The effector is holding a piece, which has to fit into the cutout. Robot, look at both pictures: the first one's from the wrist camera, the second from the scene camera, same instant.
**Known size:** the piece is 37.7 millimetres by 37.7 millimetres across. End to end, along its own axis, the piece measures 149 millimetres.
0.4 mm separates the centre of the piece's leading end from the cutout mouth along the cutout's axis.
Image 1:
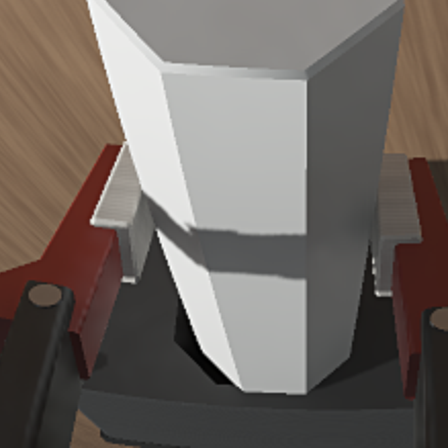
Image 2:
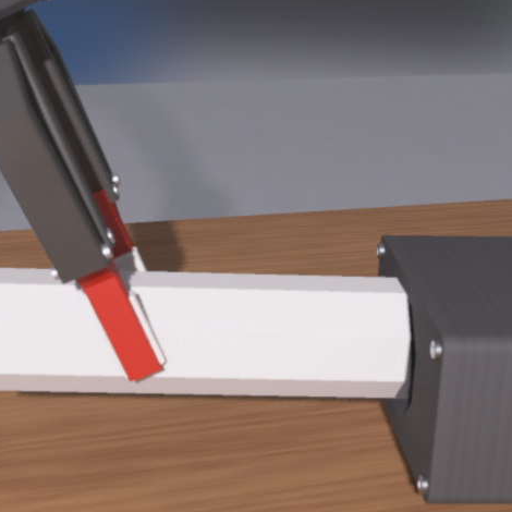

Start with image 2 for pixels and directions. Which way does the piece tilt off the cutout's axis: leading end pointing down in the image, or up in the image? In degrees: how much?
1° down
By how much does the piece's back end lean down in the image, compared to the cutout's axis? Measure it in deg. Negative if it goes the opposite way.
-1
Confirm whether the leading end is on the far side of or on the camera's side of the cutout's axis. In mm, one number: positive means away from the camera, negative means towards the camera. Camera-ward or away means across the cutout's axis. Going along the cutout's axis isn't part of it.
4.5
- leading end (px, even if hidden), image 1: (276, 330)
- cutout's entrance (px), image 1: (253, 319)
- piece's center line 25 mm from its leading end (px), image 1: (273, 301)
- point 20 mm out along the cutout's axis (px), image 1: (249, 294)
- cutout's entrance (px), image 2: (401, 354)
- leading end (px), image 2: (397, 337)
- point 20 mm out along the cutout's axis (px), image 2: (342, 353)
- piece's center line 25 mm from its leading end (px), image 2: (324, 336)
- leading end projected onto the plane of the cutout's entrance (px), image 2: (398, 337)
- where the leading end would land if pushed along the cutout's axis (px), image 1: (276, 331)
